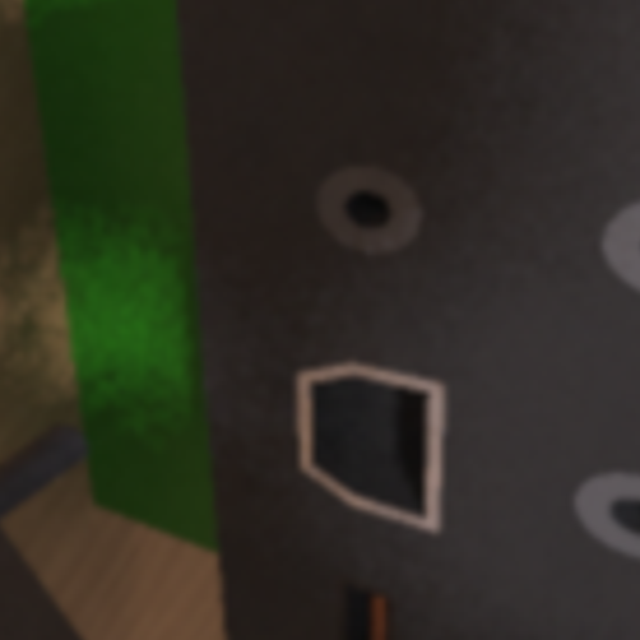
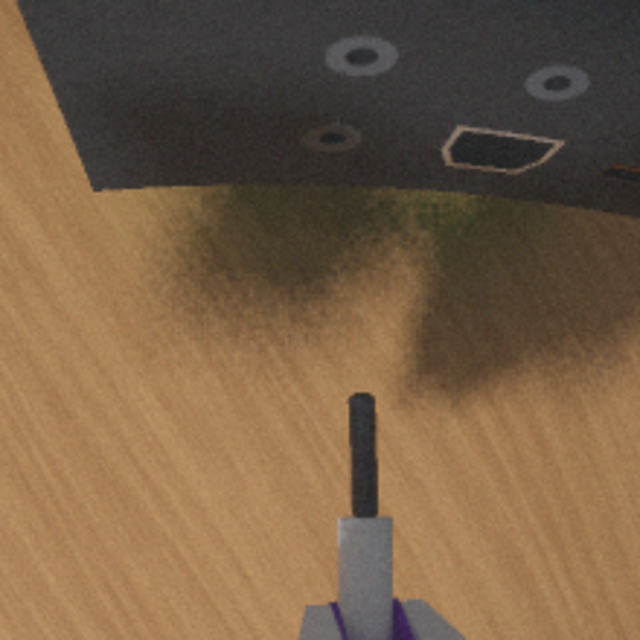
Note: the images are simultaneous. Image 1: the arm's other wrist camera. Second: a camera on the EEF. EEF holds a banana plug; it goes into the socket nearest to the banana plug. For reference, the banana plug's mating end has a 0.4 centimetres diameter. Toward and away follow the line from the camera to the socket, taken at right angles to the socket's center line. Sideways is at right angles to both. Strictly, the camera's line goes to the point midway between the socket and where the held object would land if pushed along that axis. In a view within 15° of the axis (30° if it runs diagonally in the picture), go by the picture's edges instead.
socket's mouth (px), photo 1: [367, 209]
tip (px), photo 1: [72, 438]
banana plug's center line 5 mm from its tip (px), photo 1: [33, 466]
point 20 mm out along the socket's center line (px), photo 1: [231, 307]
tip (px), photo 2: [361, 394]
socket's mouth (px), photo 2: [332, 138]
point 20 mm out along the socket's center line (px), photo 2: [343, 252]
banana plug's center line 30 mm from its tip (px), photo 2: [365, 599]
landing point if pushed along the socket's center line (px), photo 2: [341, 137]
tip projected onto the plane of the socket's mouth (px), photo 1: [371, 222]

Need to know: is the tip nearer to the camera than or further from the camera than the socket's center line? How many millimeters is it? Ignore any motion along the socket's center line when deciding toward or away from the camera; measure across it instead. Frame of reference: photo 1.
further, 1 mm

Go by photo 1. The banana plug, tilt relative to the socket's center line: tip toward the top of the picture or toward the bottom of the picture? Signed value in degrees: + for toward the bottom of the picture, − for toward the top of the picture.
0

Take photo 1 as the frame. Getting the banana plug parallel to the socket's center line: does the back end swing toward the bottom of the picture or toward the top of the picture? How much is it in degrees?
0°

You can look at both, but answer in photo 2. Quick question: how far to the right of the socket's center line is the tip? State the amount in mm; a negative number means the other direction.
1

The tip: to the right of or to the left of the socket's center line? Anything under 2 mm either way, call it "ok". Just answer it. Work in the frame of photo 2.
ok
